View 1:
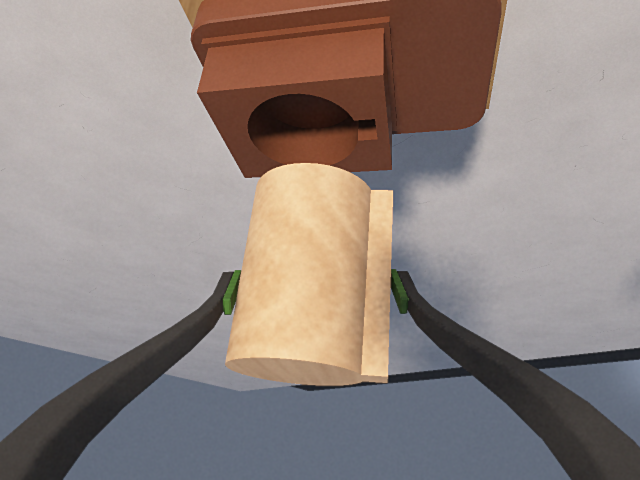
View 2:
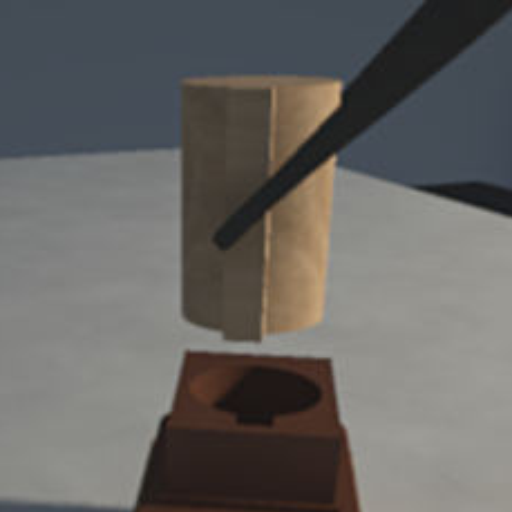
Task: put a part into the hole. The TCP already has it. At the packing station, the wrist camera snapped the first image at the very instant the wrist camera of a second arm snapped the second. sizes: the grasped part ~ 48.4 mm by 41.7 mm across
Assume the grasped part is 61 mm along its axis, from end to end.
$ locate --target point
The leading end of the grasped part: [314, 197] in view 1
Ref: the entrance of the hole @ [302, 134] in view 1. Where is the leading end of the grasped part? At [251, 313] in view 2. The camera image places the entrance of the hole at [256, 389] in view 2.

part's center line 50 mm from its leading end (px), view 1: [299, 335]
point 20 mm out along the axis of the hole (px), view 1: [298, 178]
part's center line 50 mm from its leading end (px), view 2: [258, 128]
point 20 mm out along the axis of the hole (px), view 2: [260, 328]
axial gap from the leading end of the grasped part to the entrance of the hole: 26.4 mm
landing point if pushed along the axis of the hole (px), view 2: [245, 396]
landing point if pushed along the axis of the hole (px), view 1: [319, 139]
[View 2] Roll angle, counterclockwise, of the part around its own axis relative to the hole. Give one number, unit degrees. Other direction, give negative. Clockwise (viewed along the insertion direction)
-4
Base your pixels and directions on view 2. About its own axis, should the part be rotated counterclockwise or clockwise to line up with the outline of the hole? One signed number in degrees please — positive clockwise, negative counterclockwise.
-4
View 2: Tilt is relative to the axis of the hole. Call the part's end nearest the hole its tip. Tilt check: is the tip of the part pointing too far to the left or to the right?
right
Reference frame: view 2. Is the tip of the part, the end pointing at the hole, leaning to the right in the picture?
Yes
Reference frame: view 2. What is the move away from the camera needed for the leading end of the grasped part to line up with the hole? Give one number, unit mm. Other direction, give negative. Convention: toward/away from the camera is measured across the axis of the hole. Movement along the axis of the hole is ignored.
6.0
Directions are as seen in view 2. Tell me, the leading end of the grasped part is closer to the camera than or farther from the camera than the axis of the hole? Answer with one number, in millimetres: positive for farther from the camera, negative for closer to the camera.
-6.0
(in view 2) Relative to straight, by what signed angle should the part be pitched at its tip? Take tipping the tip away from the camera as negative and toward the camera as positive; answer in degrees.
-2°
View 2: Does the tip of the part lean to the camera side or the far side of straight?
It leans to the camera side, by 2°.
